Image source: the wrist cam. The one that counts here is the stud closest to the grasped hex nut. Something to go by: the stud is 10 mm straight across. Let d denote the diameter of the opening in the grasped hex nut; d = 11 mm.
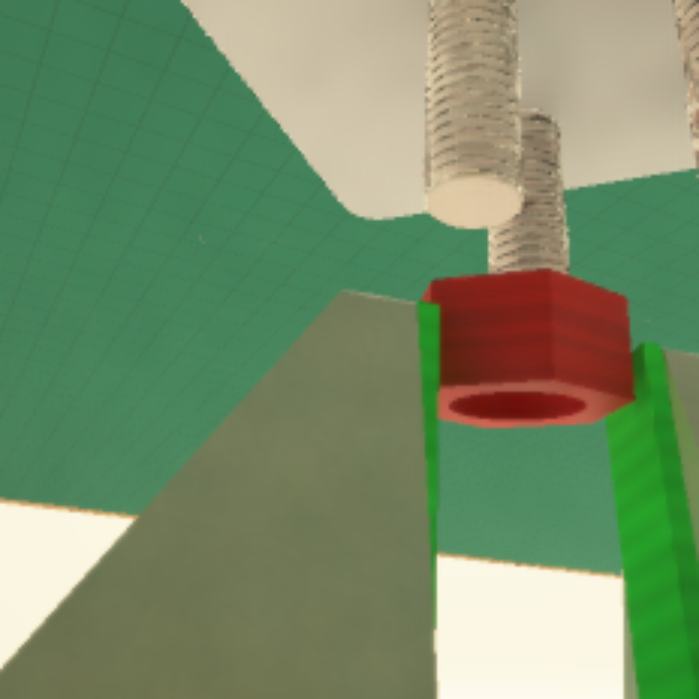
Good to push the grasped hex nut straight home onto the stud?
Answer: Not yet. Tilt the grasped hex nut's back end 7.5 degrees nearer to the camera, pivoting on its leading end. Shift the grasped hex nut 3.5 mm to the left and 4.8 mm further from the camera. Then slide it straight on.
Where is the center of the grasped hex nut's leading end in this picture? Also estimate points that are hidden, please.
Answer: (515, 304)
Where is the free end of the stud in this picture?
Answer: (473, 204)
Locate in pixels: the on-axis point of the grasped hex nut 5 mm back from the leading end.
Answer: (516, 363)
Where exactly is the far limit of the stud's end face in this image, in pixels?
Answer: (475, 229)
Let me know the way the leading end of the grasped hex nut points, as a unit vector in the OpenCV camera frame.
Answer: [0.01, -0.90, 0.43]
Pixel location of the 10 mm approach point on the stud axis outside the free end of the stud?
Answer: (474, 298)
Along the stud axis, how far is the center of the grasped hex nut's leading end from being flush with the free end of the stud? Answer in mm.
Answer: 13.0 mm
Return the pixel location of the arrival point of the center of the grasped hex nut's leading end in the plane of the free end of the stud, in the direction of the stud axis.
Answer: (510, 175)
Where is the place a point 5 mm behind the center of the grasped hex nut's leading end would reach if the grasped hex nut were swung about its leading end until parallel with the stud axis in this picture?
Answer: (517, 360)
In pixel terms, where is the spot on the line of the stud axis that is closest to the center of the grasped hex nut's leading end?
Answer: (474, 329)
